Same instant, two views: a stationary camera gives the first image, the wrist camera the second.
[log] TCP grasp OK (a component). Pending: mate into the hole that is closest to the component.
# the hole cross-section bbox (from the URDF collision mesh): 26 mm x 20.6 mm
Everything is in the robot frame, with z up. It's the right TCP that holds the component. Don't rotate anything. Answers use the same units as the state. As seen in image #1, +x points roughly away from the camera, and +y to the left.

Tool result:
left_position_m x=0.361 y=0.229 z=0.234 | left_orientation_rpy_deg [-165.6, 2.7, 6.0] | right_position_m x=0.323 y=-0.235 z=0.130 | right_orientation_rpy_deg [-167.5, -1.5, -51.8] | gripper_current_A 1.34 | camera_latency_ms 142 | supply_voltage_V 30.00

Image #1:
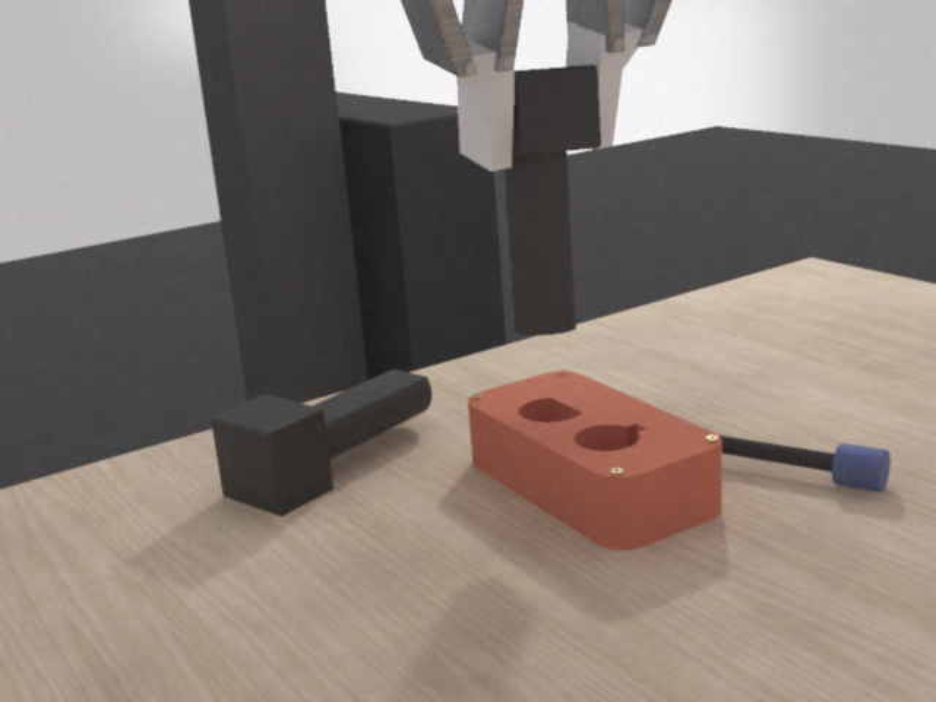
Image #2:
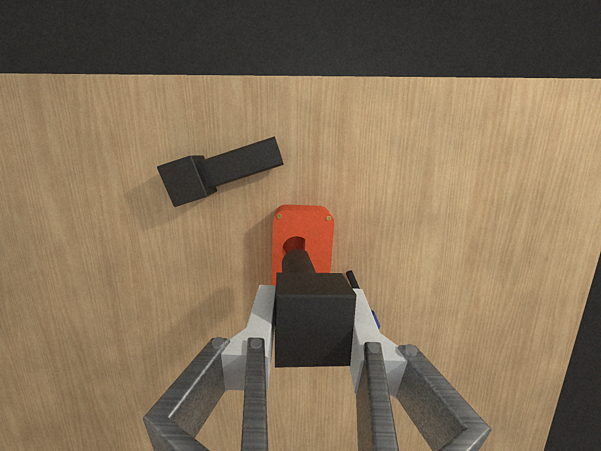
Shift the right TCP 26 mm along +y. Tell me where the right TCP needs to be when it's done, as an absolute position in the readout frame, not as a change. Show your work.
Now at x=0.323 y=-0.235 z=0.130
Move by x=0.000 y=0.026 z=0.000
x: 0.323 + 0.000 = 0.323
y: -0.235 + 0.026 = -0.209
z: 0.130 + 0.000 = 0.130
Answer: x=0.323 y=-0.209 z=0.130
